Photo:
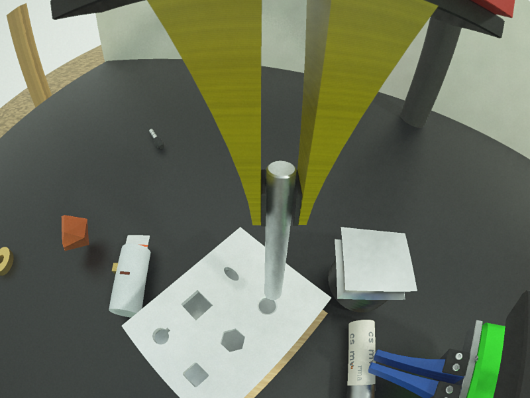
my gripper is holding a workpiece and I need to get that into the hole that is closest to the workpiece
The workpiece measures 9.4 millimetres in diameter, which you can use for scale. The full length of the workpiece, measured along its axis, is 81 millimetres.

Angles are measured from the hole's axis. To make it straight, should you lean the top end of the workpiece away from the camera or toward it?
toward
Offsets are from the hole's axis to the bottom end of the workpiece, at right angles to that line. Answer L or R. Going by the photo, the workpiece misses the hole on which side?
R
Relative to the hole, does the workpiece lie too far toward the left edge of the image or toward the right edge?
It lies too far toward the right edge.
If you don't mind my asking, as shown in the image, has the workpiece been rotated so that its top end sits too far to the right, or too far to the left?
Its top end sits 4° too far to the left.
